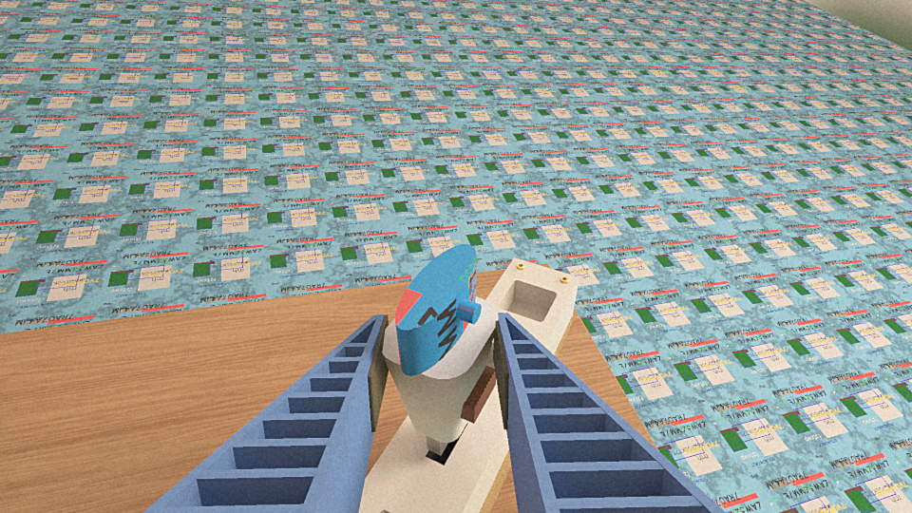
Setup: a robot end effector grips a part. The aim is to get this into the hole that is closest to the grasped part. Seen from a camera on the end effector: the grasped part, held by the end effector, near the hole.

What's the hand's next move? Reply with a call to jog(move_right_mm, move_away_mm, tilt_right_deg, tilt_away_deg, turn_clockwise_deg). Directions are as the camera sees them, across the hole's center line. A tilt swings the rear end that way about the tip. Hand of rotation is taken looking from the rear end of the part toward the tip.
jog(0.7, -0.6, 0, 0, 0)
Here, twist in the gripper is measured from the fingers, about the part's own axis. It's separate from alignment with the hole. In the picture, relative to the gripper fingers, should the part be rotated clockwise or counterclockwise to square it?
It should be rotated counterclockwise.
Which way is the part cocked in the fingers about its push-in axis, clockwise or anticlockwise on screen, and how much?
clockwise, 28°
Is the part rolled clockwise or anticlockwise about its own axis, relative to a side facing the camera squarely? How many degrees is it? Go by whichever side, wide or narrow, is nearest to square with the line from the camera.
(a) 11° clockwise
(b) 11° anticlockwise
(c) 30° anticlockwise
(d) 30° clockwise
d
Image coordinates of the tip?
[445, 434]
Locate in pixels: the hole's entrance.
[447, 439]
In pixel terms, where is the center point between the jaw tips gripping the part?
[441, 337]
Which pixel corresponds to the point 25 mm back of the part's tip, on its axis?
[443, 388]
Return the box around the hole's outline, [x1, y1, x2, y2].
[425, 414, 468, 465]
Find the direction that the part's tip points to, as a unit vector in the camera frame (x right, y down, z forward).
[0.01, 0.77, 0.63]
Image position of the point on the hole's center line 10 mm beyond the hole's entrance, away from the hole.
[446, 422]
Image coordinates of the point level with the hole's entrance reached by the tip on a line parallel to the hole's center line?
[445, 437]
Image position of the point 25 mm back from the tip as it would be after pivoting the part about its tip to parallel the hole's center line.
[443, 388]
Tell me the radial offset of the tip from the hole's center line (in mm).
0.9
